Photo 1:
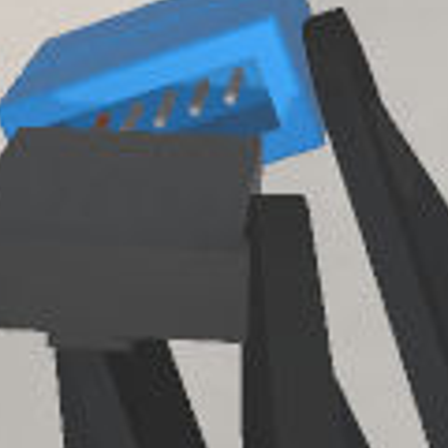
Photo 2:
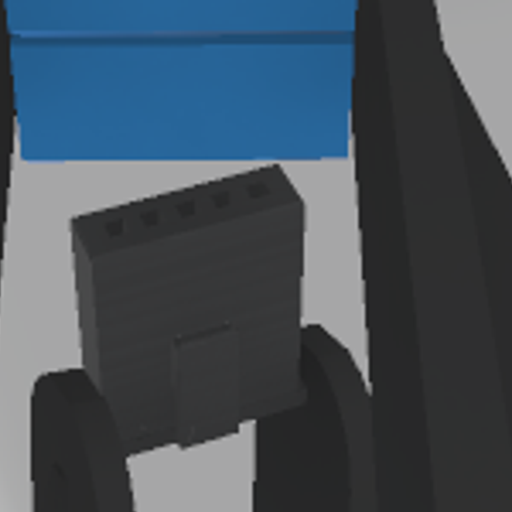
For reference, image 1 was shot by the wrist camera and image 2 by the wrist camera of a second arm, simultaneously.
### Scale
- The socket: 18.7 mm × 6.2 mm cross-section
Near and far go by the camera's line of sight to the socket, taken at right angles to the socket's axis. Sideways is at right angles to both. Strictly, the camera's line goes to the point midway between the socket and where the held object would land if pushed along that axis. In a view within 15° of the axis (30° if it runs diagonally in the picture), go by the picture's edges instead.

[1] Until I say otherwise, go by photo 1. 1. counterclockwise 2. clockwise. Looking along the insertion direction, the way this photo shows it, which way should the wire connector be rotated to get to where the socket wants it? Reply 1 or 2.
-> 1
